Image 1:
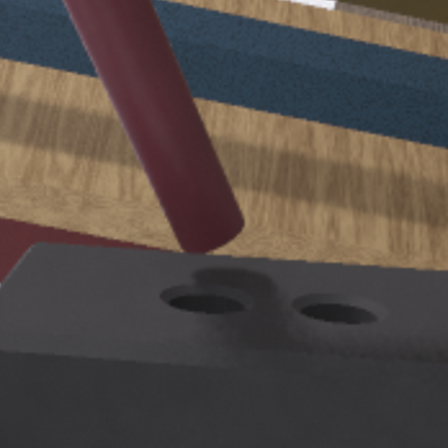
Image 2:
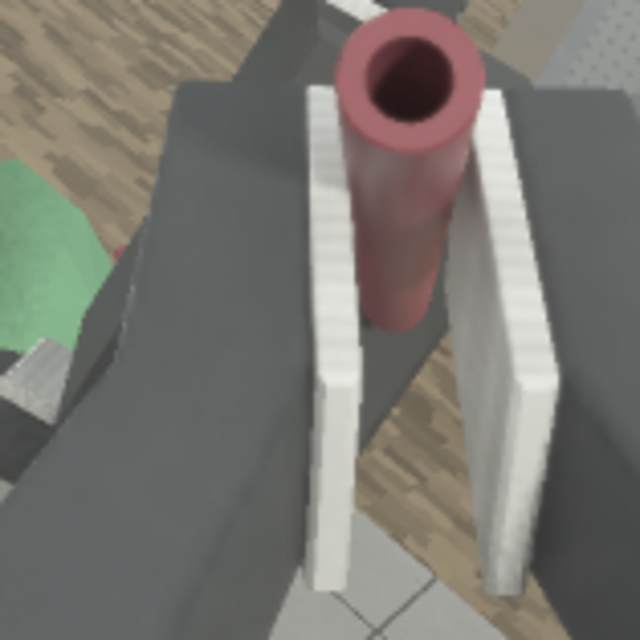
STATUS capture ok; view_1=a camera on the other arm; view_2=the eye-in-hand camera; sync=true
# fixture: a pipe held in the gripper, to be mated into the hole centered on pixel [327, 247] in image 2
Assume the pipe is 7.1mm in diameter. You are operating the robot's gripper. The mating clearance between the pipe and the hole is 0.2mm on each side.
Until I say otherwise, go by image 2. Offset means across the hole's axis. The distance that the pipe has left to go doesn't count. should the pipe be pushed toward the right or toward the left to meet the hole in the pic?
toward the left

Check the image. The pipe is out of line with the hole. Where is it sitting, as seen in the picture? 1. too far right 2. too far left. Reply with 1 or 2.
1

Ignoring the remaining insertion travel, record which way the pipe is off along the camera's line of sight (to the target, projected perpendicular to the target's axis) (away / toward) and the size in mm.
Away, 5 mm

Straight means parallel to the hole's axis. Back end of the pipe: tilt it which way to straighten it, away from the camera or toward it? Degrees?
Away from the camera, 30°
